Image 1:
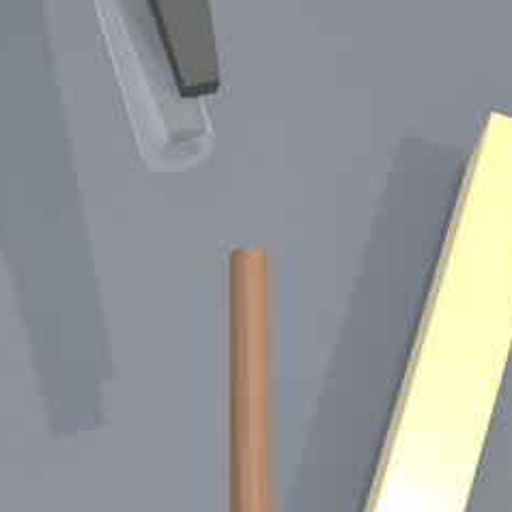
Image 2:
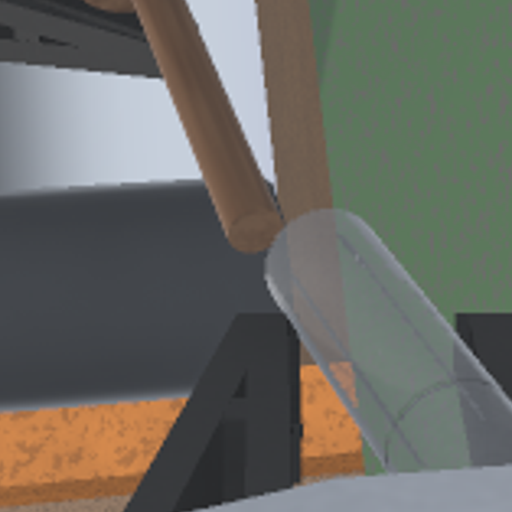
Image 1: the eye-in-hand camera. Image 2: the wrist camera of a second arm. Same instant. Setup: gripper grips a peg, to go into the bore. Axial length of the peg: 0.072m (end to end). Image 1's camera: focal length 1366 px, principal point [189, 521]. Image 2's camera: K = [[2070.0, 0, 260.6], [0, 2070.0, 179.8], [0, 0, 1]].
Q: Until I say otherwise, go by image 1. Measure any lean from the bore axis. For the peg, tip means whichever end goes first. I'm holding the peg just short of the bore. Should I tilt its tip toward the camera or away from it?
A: Toward the camera.
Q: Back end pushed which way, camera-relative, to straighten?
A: Away from the camera.
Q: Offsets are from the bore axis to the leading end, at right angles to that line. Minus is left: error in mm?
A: 4.3 mm
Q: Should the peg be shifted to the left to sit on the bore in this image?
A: Yes
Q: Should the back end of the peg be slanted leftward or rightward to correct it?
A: It should be slanted rightward.
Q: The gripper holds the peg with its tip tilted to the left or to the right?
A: The tip is tilted to the right.
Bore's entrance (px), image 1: [179, 151]
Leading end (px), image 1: [249, 257]
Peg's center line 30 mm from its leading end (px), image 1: [251, 486]
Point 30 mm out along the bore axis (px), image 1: [245, 360]
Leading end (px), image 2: [255, 230]
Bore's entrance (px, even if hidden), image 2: [322, 263]
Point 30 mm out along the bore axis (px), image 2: [228, 133]
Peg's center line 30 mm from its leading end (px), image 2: [175, 39]
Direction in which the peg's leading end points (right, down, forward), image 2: [0.26, 0.60, -0.75]
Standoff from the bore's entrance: 17.1 mm
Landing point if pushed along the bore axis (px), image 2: [311, 313]
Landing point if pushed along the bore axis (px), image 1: [211, 140]
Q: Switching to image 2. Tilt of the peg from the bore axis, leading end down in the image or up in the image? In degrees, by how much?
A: Down, 16°
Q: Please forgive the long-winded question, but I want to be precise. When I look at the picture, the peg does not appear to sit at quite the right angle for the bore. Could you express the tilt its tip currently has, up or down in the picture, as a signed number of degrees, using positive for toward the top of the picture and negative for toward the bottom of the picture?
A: -16°
